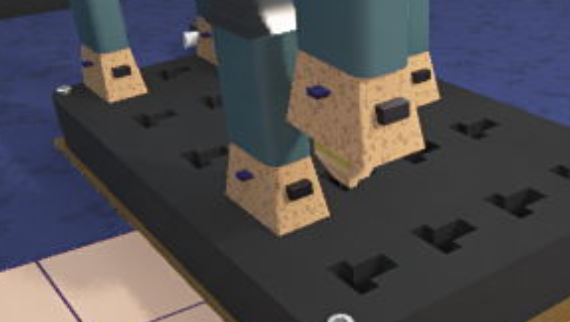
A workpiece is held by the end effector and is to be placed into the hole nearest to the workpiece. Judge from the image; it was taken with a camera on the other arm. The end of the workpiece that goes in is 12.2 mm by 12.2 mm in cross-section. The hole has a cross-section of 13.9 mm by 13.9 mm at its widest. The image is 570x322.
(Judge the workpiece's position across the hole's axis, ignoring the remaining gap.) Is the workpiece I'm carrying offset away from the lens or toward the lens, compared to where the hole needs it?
It's offset away from the lens.
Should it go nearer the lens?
Yes
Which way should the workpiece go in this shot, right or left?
It should go right.
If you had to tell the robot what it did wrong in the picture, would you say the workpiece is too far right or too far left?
I'd say it's too far left.
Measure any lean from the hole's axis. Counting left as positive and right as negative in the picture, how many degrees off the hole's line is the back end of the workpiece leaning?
-2°
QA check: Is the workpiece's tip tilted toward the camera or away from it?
The tip is tilted 2° away from the camera.
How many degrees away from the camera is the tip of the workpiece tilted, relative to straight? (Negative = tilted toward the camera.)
2°
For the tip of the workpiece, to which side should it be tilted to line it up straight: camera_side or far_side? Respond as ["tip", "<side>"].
["tip", "camera_side"]
